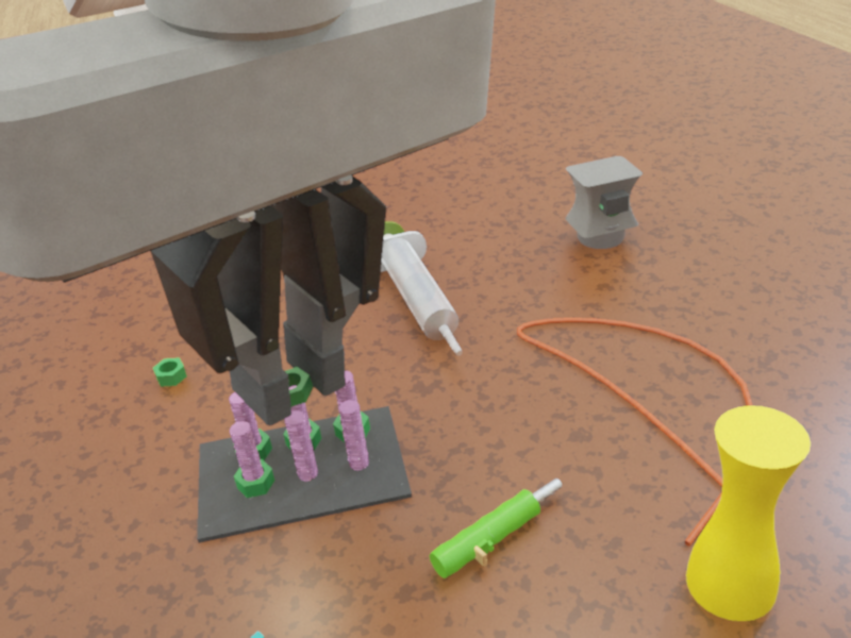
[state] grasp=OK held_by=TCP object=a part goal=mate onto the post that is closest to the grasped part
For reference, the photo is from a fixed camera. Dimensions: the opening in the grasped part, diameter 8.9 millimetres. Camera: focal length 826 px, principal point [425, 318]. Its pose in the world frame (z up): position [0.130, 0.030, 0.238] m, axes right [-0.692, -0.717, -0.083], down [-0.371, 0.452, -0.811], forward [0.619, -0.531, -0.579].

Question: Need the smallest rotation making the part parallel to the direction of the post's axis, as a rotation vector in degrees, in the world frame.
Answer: [7, 0, 0]

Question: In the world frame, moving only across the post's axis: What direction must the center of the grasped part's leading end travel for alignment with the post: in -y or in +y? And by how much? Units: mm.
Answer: +y, 1.2 mm

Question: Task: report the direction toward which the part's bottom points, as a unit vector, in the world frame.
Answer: [-0.01, -0.12, -0.99]

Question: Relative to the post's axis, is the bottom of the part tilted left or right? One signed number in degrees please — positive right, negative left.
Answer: 6.0

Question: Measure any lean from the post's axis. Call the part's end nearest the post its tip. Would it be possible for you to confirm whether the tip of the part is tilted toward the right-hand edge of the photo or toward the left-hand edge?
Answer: It is tilted toward the right-hand edge.

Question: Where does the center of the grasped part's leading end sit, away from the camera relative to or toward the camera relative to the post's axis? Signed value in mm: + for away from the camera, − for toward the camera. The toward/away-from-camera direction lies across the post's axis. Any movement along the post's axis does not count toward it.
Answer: -0.8
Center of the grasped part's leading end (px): [294, 394]
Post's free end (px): [294, 417]
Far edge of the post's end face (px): [293, 411]
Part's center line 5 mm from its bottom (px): [290, 384]
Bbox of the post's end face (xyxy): [284, 410, 305, 424]
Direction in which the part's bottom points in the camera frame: [0.17, 0.76, 0.63]
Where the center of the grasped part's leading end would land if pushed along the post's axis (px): [299, 417]
